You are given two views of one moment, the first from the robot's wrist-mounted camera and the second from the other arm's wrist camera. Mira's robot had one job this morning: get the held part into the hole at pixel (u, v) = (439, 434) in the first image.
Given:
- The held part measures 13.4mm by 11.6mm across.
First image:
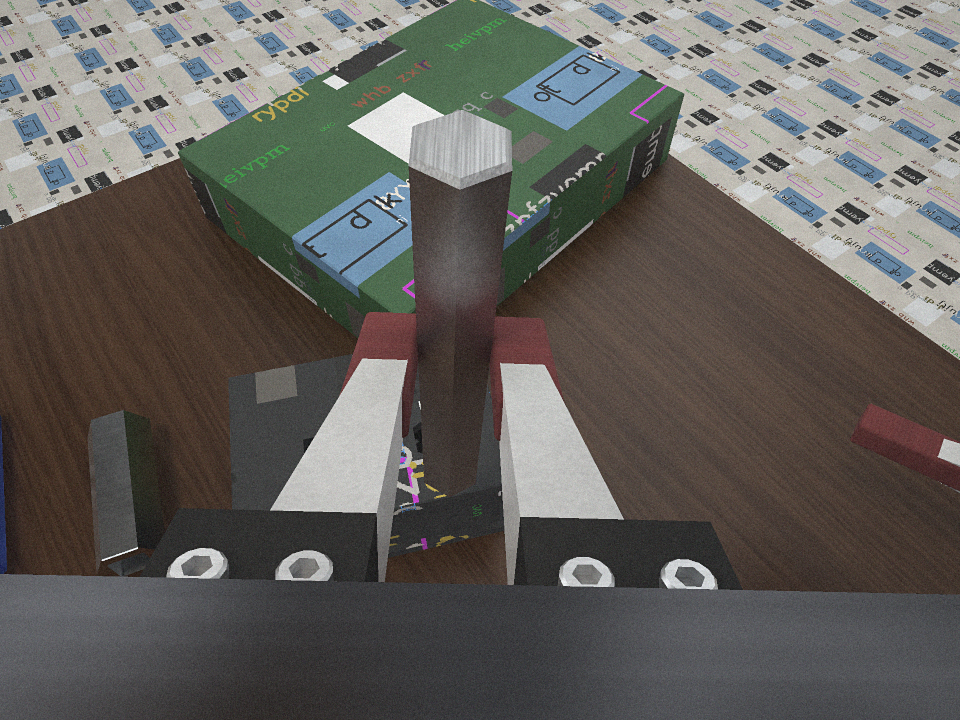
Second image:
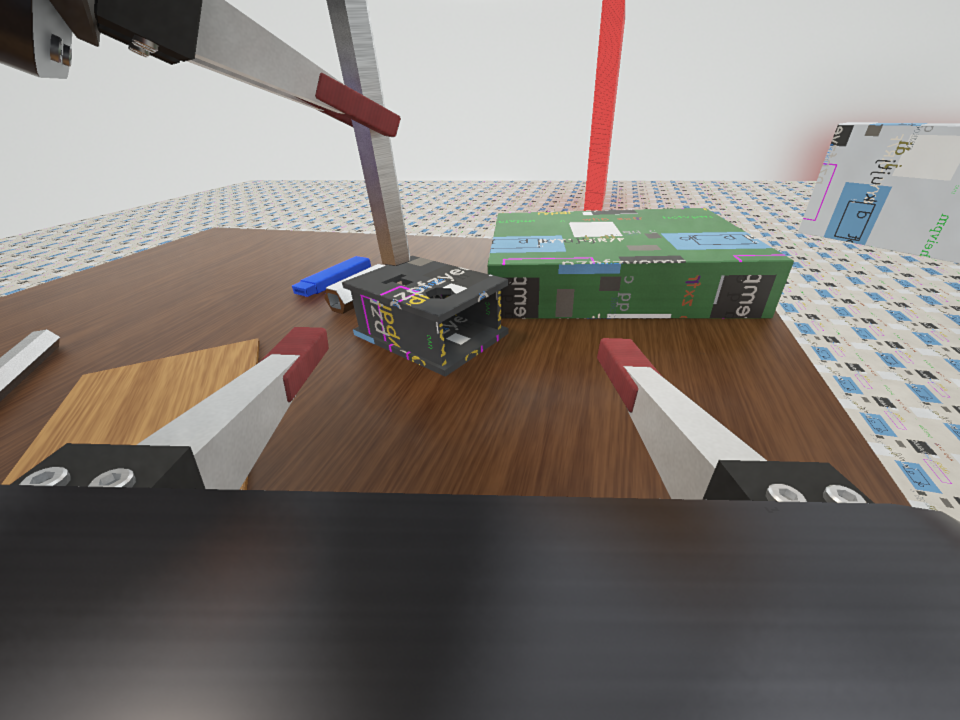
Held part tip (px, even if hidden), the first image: [450, 470]
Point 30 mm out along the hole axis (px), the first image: [432, 373]
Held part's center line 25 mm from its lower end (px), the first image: [451, 420]
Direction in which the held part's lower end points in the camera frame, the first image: [-0.05, 0.54, 0.84]
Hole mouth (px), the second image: [440, 293]
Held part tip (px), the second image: [396, 260]
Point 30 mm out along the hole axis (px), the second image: [433, 231]
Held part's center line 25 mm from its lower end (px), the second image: [385, 200]
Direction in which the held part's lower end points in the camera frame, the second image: [0.06, 0.80, 0.60]
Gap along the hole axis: 23.0 mm
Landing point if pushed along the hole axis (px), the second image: [404, 309]
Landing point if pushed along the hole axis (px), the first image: [453, 510]
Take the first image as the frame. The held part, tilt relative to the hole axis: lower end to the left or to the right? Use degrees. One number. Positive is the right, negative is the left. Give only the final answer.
-3
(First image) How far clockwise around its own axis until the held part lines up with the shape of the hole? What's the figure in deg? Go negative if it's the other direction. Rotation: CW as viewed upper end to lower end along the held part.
-14
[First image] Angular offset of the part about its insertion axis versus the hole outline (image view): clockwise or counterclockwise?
clockwise
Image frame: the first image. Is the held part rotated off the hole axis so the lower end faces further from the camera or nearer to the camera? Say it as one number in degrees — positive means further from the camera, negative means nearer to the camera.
3
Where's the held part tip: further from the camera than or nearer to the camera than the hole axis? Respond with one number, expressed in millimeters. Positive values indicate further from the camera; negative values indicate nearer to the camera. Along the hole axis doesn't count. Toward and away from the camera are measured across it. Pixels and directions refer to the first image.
-22.7
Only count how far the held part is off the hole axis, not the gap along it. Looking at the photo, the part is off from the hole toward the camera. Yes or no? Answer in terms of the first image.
Yes
